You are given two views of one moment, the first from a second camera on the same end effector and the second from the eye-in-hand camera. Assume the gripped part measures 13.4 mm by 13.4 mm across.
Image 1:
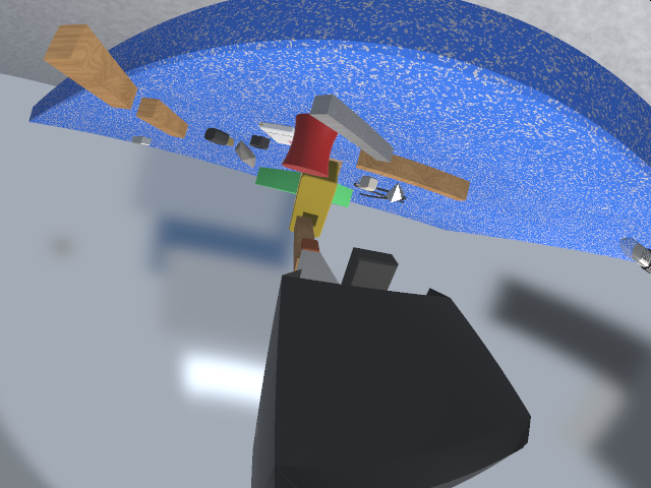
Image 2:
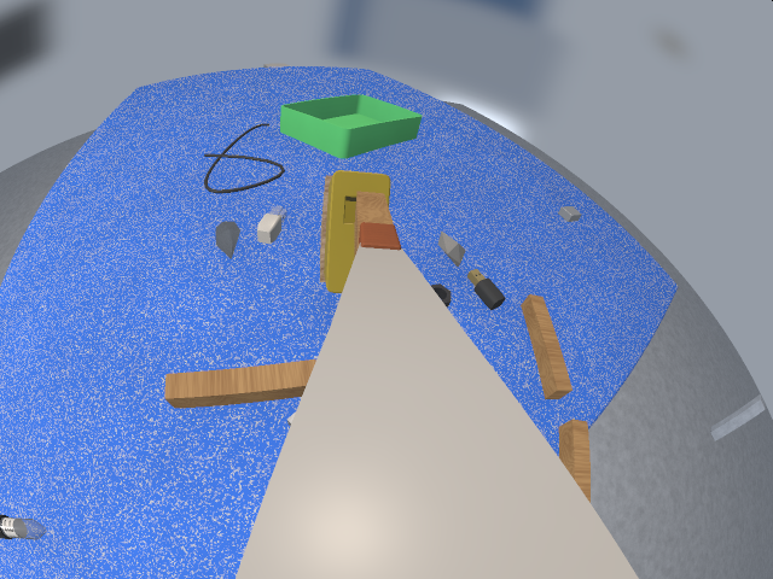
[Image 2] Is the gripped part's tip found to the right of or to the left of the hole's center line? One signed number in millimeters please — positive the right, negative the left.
4.9
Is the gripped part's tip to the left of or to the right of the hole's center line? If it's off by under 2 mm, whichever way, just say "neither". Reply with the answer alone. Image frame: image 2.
right
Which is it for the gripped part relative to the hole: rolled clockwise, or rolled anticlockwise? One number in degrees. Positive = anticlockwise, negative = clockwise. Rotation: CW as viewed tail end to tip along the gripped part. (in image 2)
1
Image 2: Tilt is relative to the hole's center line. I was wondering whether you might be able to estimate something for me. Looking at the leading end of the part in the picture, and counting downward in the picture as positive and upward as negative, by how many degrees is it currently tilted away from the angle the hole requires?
-20°
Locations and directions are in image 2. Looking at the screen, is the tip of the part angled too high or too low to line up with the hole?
Too high
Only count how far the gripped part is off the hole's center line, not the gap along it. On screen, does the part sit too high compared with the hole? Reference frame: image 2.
Yes
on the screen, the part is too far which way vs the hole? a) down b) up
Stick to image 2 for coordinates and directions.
b
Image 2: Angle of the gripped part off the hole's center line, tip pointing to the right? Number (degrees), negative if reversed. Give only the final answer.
7
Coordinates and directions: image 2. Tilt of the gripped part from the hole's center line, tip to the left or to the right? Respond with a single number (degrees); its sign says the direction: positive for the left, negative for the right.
-7
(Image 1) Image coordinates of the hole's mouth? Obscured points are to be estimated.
(309, 219)
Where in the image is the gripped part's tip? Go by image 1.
(302, 223)
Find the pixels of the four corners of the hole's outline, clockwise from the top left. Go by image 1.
(303, 212), (318, 215), (314, 226), (300, 223)
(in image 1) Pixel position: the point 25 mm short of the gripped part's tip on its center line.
(303, 234)
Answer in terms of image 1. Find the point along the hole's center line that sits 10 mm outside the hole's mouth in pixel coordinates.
(307, 226)
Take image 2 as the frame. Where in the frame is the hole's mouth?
(358, 210)
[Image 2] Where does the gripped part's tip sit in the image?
(369, 204)
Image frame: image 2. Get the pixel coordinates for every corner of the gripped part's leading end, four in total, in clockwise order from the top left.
(357, 191), (384, 193), (381, 218), (354, 216)
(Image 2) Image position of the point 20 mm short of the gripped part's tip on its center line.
(371, 218)
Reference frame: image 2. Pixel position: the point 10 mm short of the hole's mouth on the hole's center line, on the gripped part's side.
(361, 210)
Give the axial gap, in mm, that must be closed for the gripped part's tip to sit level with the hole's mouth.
4.2 mm
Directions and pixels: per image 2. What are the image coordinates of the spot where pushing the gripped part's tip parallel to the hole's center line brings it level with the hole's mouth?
(367, 205)
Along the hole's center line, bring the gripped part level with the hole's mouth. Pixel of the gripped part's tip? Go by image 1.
(303, 220)
